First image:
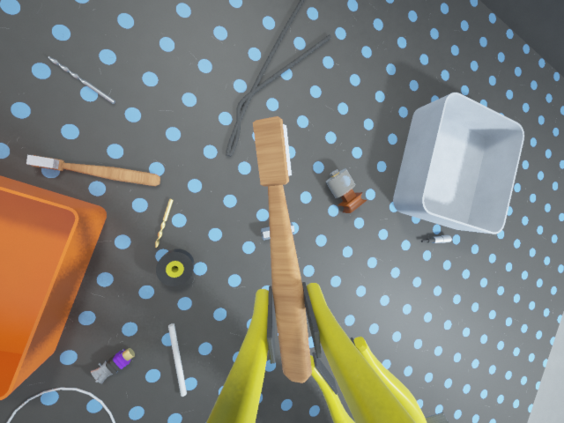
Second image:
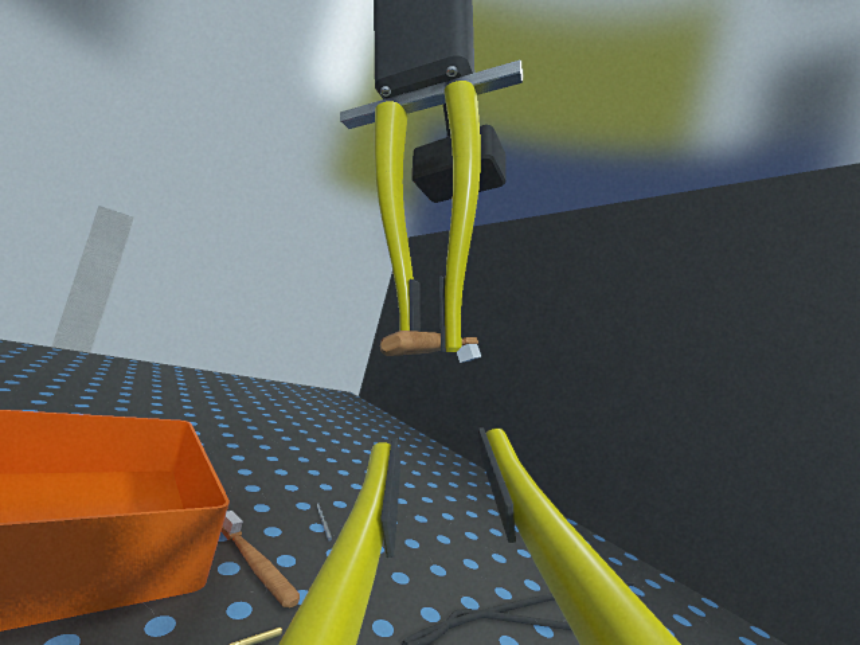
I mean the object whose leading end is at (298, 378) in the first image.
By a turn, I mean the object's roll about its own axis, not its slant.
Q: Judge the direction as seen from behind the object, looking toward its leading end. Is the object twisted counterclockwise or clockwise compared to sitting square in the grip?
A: Clockwise
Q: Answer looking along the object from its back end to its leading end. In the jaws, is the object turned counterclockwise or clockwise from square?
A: Clockwise
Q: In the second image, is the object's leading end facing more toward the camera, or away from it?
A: Toward
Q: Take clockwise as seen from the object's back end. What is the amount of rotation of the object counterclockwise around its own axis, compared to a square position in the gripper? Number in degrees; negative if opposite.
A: -18
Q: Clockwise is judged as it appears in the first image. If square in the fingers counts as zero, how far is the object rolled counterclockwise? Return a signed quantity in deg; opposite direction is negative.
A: -18
